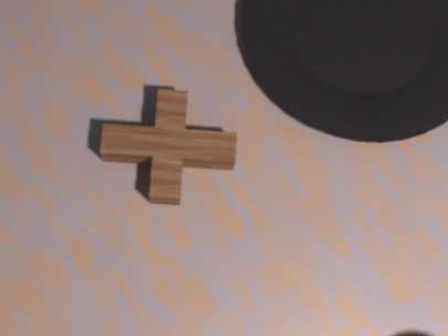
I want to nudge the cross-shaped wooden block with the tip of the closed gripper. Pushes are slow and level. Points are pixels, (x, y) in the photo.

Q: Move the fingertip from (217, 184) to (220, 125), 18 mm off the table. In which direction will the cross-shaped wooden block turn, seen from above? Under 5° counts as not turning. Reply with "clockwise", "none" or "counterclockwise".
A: counterclockwise

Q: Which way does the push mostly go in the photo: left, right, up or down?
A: up
